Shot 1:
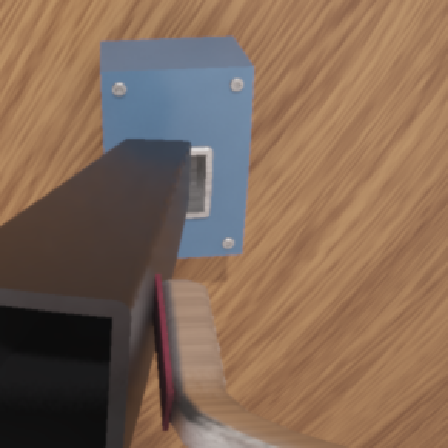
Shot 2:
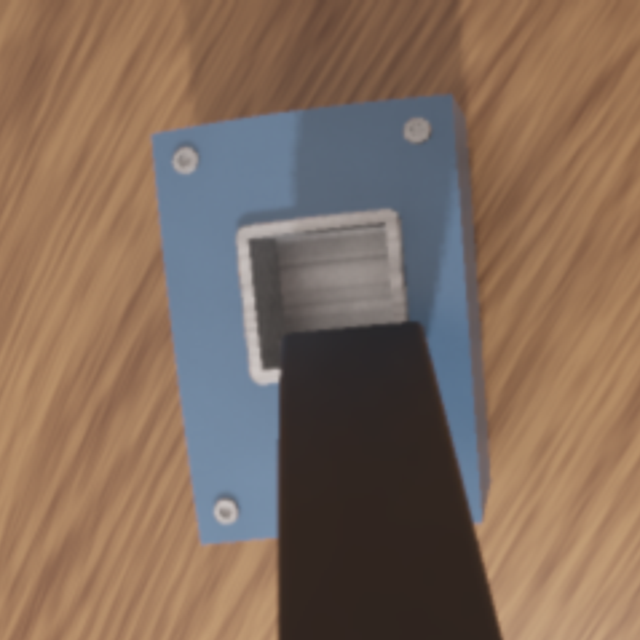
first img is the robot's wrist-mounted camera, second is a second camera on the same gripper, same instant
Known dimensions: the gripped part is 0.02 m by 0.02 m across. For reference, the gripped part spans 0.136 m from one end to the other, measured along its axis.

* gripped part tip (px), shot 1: (156, 173)
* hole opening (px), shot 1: (172, 185)
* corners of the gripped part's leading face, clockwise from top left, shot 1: (123, 138), (191, 140), (188, 208), (120, 205)
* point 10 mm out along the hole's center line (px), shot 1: (176, 201)
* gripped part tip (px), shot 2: (356, 390)
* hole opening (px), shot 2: (322, 297)
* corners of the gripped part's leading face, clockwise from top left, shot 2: (278, 334), (423, 320), (429, 444), (293, 458)
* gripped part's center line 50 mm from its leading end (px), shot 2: (380, 592)
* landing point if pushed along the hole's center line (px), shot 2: (372, 377)
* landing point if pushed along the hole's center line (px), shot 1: (151, 149)

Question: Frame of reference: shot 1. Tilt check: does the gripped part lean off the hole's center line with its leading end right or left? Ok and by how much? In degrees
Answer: right, 6°

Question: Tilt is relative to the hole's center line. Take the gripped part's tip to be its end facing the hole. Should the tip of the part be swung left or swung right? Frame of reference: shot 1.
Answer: It should be swung left.

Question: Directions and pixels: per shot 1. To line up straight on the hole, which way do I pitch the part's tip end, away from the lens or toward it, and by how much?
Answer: Toward the lens, 21°

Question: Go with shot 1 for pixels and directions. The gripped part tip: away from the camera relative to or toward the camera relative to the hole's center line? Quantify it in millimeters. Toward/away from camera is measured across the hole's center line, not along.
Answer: toward, 14.5 mm

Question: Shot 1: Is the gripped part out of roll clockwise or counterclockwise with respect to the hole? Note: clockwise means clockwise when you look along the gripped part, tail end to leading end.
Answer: clockwise
